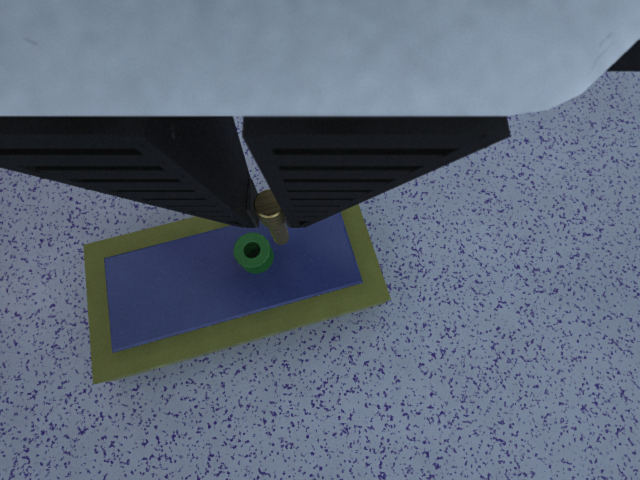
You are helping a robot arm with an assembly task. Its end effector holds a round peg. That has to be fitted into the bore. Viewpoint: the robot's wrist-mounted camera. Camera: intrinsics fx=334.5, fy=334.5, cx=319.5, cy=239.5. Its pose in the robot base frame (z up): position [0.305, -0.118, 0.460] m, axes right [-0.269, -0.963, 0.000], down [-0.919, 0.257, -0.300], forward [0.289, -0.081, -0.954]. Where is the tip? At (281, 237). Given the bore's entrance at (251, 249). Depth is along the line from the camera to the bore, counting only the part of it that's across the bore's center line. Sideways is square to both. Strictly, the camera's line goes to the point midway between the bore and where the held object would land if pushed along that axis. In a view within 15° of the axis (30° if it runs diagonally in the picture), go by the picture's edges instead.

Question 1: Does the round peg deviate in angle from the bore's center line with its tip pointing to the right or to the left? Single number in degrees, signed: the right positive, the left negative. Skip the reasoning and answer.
0
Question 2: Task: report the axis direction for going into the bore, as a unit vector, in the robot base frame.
[0.00, 0.00, -1.00]
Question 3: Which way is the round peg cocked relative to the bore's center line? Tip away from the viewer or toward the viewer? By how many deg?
0 degrees
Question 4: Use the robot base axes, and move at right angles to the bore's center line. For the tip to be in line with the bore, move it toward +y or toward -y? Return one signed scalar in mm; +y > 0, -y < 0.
12.6
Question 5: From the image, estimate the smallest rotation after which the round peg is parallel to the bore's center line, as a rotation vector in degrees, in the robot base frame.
[0, 0, 0]
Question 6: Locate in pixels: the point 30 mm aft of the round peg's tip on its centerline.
(270, 206)
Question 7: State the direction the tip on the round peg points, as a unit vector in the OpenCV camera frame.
[0.00, 0.30, 0.96]
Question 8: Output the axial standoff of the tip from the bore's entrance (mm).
3.6 mm
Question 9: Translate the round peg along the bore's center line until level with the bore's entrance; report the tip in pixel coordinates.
(282, 239)
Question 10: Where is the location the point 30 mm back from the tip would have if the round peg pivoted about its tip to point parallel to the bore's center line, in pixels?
(270, 206)
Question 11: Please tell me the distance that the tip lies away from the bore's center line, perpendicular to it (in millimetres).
12.6 mm
